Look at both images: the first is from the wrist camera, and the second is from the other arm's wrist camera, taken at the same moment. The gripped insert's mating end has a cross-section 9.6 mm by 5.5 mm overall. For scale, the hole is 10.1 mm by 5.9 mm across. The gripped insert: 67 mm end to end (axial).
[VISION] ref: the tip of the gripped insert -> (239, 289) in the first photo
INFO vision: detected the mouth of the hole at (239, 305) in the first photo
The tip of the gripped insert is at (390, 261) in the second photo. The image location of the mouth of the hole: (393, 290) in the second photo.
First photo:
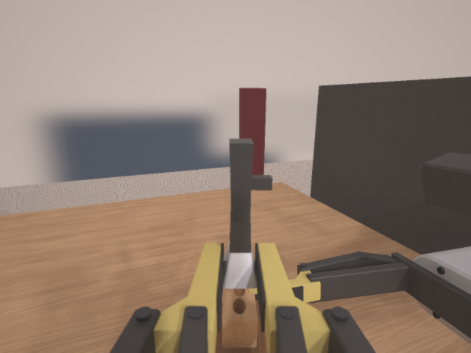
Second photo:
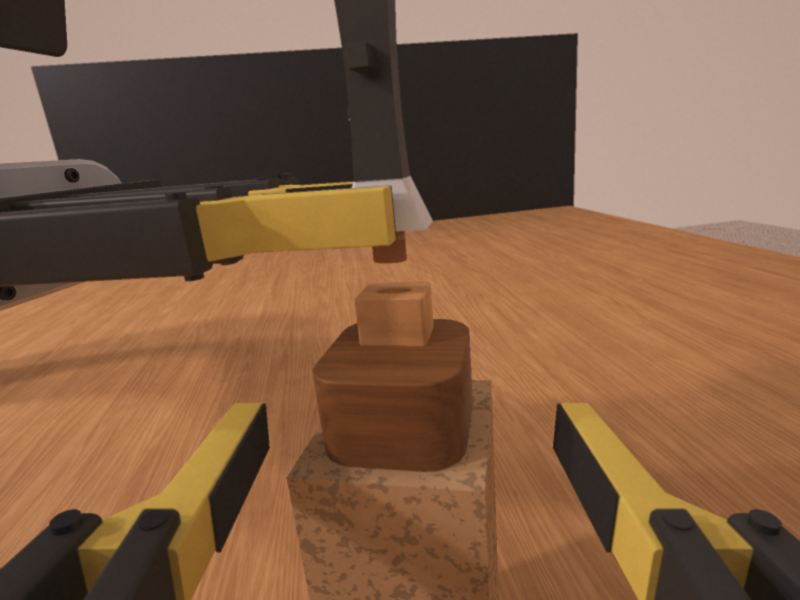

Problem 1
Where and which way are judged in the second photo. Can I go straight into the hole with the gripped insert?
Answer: Yes. It's lined up and straight, so push it straight in.
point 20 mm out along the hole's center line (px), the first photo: (239, 267)
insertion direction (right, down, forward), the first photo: [0.00, 0.96, 0.27]
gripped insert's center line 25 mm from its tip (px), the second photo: (381, 169)
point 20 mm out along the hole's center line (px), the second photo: (386, 220)
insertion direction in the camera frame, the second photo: [0.08, 0.95, 0.30]
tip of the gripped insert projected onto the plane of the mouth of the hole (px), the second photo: (393, 290)
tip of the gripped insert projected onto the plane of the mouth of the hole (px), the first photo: (239, 305)

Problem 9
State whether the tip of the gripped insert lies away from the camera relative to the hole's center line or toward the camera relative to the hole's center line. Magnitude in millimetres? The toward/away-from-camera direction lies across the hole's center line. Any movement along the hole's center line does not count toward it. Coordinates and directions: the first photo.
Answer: toward, 0.2 mm
